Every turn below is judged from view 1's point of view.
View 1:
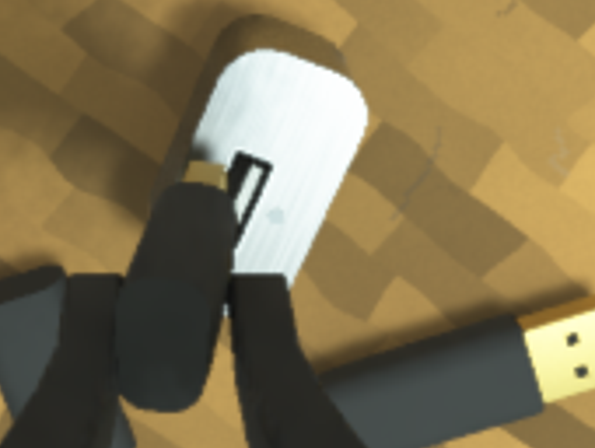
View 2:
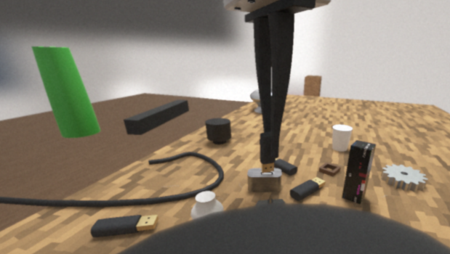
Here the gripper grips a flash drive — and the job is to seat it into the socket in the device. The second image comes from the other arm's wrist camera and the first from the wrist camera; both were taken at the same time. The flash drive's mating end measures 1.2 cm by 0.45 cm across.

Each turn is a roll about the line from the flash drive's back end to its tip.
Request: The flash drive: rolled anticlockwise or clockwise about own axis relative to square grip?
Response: clockwise
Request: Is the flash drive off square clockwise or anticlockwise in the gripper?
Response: clockwise
